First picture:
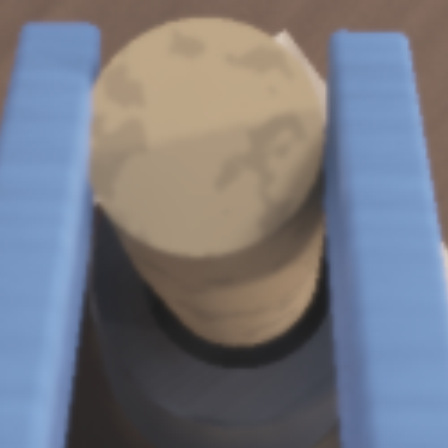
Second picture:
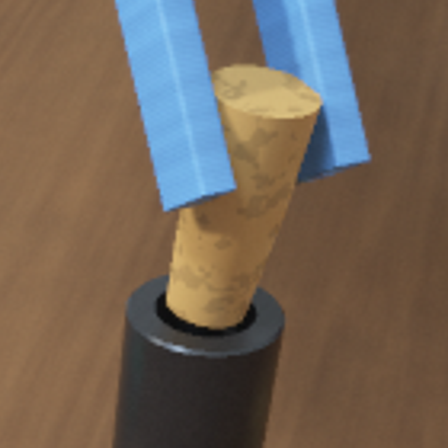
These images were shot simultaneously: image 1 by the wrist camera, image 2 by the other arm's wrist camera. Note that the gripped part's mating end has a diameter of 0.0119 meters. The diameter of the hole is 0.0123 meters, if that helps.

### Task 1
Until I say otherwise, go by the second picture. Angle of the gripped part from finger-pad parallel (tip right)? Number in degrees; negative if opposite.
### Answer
-5

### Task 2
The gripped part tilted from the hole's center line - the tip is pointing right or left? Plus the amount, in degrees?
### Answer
6° left

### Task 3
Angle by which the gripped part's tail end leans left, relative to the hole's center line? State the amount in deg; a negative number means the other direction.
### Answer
-6

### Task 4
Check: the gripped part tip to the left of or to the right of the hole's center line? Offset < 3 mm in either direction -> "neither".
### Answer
neither
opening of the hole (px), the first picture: (239, 267)
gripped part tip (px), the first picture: (239, 266)
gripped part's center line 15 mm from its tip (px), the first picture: (221, 203)
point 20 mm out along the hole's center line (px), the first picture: (245, 205)
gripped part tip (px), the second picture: (205, 304)
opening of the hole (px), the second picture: (205, 310)
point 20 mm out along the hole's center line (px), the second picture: (225, 161)
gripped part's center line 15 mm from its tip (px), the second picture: (235, 197)
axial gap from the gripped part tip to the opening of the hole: 0.7 mm
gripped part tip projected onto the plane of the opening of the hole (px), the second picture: (205, 309)
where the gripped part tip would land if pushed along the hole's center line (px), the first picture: (239, 268)

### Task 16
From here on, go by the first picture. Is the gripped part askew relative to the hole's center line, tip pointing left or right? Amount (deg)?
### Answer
5° right

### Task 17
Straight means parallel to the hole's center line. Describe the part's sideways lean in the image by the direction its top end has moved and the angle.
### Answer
Left, 5°
